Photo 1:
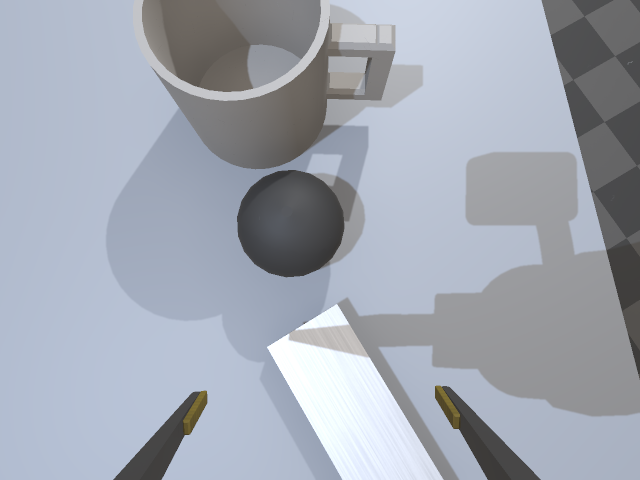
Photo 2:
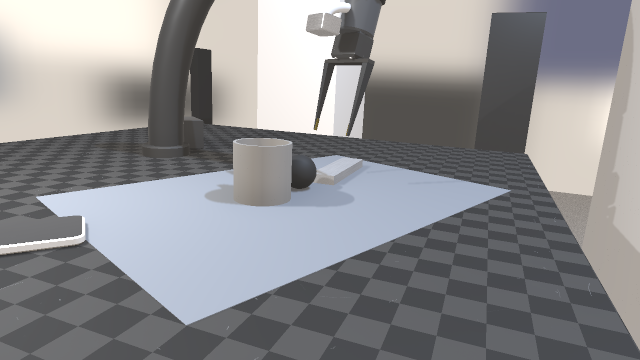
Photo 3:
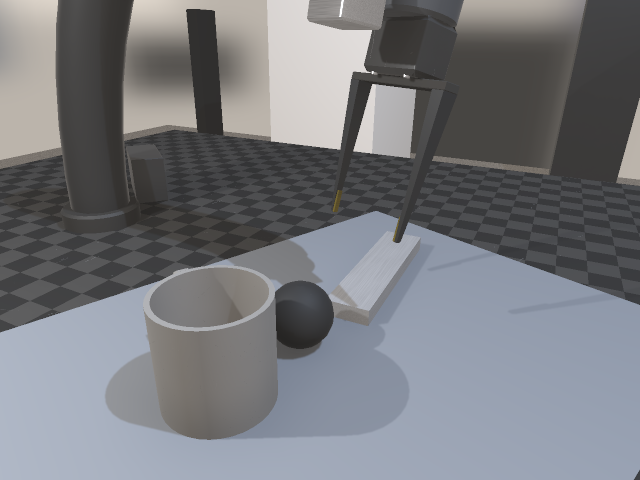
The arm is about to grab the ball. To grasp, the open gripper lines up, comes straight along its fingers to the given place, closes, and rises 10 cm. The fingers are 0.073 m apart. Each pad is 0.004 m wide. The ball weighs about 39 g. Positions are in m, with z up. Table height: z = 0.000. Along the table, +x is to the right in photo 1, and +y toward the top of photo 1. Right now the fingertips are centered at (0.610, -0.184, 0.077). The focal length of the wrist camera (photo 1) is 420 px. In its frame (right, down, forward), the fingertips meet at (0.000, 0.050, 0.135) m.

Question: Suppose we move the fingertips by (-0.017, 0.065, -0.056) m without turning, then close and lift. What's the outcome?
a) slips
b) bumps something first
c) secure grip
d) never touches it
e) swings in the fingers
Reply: c

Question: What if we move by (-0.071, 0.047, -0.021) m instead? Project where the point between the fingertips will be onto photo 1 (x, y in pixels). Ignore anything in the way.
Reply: (139, 258)

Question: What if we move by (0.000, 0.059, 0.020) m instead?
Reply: (321, 201)
